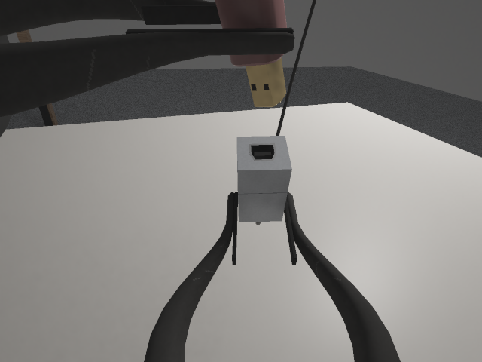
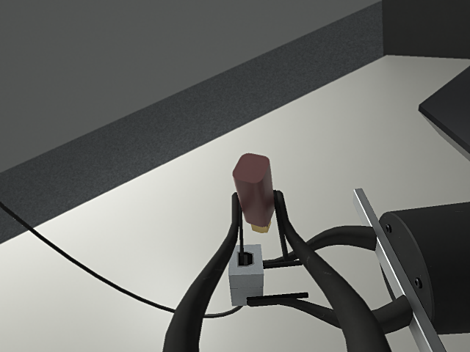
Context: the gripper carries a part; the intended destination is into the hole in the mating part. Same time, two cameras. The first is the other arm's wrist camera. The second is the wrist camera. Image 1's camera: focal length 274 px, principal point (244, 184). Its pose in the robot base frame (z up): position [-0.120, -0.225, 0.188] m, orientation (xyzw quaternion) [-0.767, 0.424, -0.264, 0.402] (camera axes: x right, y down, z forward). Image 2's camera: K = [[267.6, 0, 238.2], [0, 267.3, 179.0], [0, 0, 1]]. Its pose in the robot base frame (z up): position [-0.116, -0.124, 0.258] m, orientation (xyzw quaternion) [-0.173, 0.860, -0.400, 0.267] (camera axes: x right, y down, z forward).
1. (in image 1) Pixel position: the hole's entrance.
(262, 152)
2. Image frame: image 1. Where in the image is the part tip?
(268, 100)
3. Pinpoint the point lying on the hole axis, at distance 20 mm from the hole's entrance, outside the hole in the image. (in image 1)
(266, 105)
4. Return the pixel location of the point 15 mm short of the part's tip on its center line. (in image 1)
(258, 43)
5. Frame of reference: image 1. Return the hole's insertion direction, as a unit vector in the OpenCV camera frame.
[-0.01, 0.65, 0.76]
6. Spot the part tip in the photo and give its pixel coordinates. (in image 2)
(262, 225)
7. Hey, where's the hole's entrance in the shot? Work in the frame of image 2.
(245, 258)
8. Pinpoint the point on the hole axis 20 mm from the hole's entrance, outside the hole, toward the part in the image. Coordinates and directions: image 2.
(244, 235)
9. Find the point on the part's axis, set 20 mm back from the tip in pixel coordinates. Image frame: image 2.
(258, 203)
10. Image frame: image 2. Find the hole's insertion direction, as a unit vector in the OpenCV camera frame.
[0.04, 0.78, 0.62]
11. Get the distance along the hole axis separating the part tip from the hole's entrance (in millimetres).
27
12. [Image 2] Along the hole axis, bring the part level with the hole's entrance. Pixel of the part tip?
(261, 259)
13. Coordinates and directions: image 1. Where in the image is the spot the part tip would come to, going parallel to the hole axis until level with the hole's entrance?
(263, 169)
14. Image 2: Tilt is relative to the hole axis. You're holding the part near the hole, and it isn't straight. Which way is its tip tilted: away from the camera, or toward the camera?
away
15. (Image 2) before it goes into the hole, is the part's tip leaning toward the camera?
no
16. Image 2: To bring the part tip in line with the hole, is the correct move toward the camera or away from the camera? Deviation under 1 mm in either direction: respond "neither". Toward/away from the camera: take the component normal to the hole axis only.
neither
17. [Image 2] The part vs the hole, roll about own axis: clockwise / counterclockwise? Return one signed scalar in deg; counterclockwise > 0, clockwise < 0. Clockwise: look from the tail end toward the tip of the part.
-26
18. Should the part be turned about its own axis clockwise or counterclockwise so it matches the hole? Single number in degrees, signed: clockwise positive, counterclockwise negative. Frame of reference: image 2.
-26
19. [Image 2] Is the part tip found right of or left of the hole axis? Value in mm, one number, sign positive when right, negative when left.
9
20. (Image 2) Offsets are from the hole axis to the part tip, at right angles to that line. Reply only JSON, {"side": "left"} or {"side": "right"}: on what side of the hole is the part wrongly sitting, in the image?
{"side": "right"}
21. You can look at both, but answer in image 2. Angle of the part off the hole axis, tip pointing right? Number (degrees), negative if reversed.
6
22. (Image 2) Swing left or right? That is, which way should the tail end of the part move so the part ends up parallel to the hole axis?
right
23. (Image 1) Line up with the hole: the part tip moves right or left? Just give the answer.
left
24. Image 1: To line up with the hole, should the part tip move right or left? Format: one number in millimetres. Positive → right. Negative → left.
-1
